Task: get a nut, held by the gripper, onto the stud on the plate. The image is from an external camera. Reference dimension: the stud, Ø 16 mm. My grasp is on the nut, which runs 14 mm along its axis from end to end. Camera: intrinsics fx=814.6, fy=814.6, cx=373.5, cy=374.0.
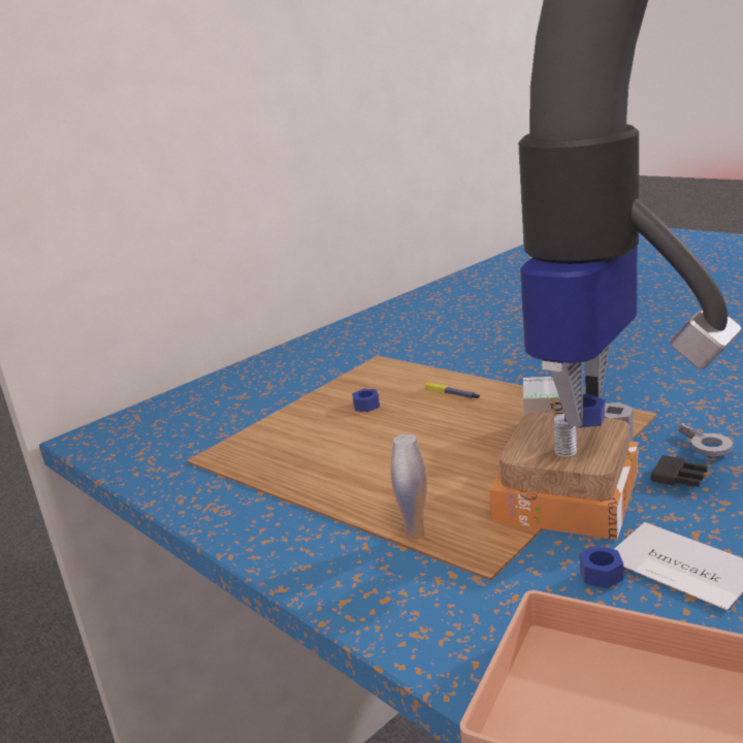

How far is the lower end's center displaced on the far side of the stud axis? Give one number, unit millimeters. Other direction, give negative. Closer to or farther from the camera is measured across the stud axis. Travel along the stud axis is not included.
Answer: -7.1
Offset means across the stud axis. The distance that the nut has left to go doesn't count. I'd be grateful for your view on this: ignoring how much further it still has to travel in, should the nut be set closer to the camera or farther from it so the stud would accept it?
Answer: farther
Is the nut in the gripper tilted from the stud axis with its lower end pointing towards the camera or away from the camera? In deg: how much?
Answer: Towards, 1°
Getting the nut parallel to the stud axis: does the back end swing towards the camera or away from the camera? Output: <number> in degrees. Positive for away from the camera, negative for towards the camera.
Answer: -1
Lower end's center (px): [584, 419]
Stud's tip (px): [564, 418]
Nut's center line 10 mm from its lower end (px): [584, 406]
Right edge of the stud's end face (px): [575, 418]
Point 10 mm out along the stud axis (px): [564, 406]
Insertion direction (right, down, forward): [0.11, 0.91, 0.39]
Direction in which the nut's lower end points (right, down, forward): [0.07, 0.92, 0.39]
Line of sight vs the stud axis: 63°
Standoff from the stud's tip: 2.7 mm
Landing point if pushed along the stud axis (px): [584, 422]
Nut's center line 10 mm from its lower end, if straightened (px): [584, 406]
